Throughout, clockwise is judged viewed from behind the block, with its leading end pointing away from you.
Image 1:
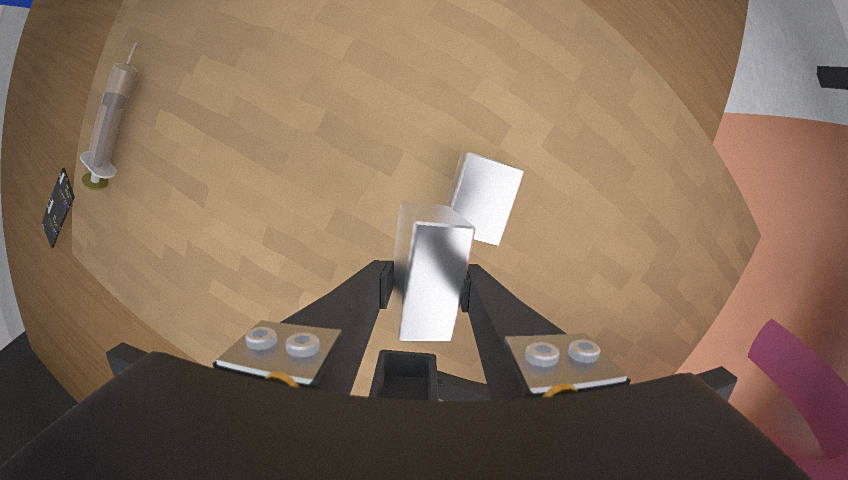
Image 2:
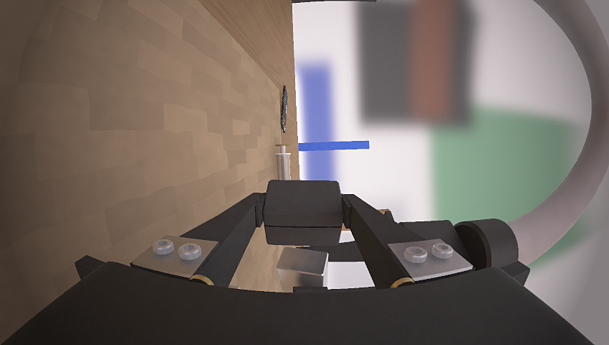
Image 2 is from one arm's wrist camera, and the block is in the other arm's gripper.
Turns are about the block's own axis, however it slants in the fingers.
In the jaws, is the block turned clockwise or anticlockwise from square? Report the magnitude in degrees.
Anticlockwise, 13 deg
